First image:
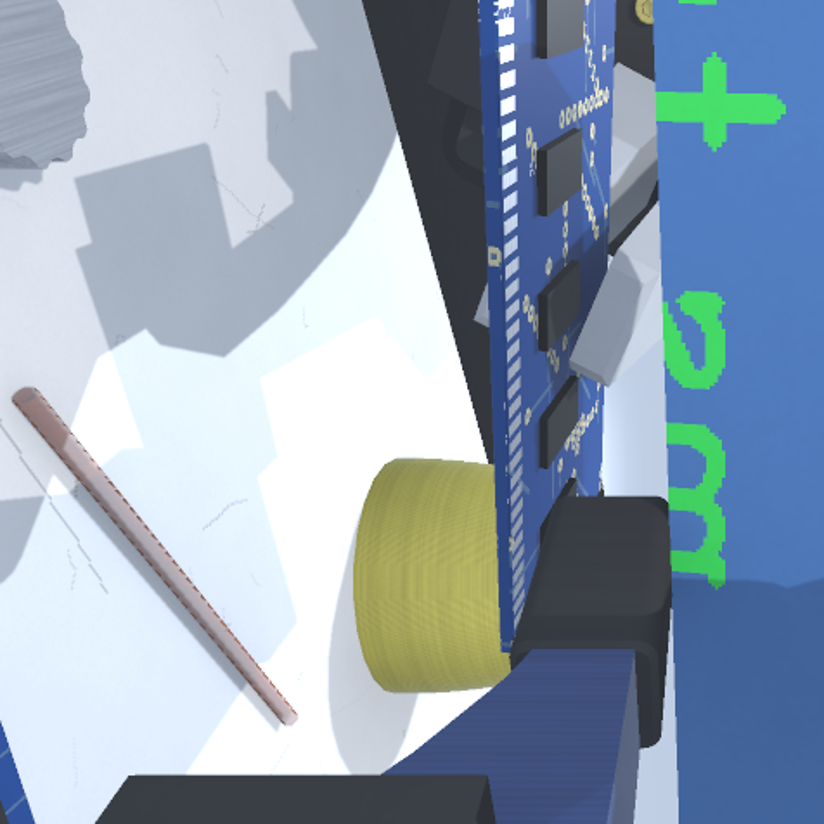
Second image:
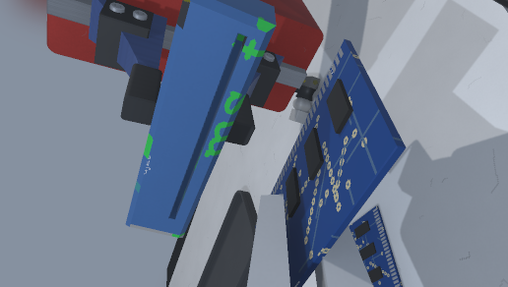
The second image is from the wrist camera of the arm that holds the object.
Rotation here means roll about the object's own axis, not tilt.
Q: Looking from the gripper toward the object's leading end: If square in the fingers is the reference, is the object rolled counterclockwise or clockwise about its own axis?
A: clockwise
